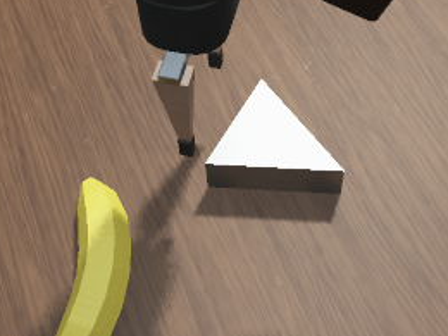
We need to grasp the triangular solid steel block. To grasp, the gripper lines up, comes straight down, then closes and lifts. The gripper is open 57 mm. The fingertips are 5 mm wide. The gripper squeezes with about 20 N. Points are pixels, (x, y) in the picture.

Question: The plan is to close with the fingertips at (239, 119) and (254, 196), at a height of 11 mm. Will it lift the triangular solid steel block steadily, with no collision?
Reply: No
